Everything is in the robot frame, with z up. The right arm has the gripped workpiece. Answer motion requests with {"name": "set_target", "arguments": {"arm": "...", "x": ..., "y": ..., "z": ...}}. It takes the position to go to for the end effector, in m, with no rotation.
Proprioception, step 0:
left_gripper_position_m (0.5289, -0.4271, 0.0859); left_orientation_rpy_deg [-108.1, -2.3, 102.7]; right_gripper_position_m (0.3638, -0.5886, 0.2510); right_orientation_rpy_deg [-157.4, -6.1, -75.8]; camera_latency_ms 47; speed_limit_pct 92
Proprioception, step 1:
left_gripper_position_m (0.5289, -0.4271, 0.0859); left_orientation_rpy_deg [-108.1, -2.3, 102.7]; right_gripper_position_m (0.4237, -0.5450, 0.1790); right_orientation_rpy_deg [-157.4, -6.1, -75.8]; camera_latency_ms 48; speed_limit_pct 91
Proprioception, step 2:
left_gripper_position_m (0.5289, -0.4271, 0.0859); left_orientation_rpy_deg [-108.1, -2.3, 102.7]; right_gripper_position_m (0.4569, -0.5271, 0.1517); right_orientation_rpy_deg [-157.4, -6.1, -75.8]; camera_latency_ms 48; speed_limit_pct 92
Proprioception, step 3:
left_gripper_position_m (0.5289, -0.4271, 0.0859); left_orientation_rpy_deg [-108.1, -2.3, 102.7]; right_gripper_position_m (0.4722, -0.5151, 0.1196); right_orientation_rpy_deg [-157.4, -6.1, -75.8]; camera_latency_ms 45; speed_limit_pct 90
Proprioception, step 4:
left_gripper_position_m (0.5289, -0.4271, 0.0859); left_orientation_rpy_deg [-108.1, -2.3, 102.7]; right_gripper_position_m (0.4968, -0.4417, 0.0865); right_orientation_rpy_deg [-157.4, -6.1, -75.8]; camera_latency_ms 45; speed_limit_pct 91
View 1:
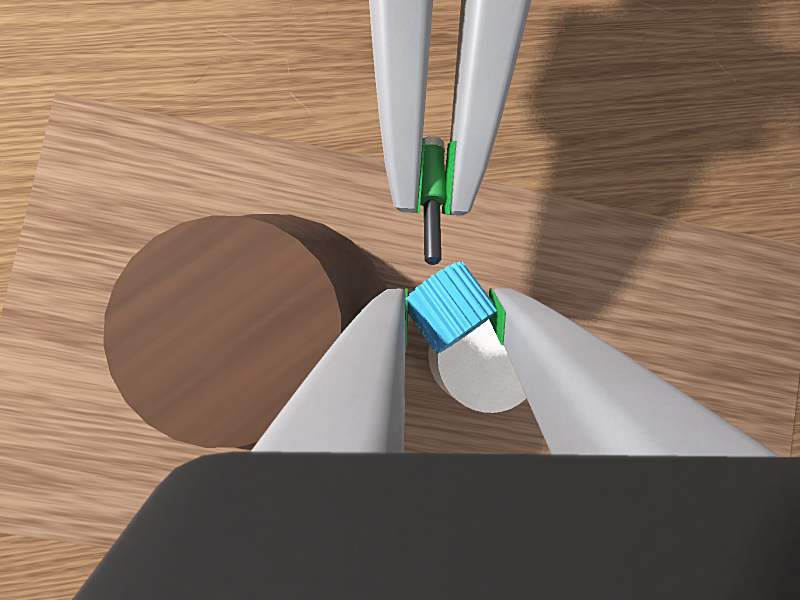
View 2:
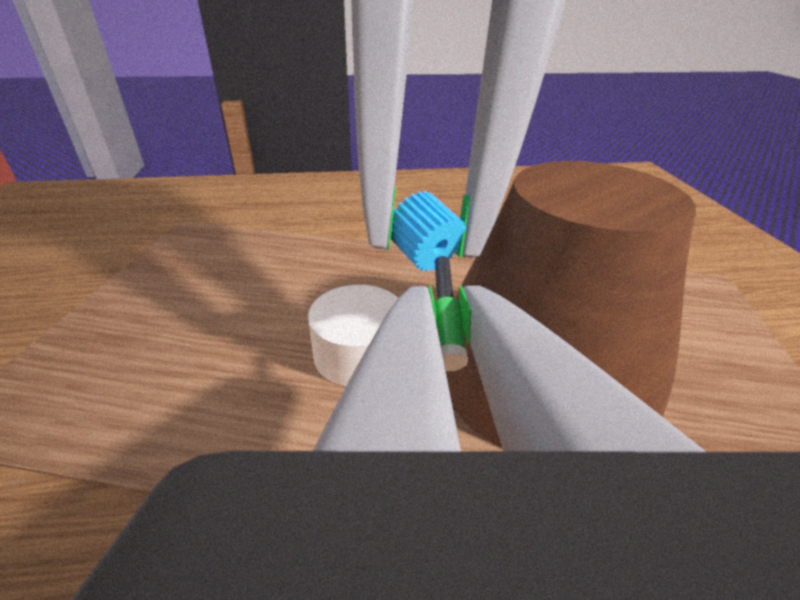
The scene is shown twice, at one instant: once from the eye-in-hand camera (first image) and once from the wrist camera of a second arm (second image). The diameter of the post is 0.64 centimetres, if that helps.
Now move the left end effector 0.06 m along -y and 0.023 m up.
{"name": "set_target", "arguments": {"arm": "left", "x": 0.5289, "y": -0.4871, "z": 0.1089}}
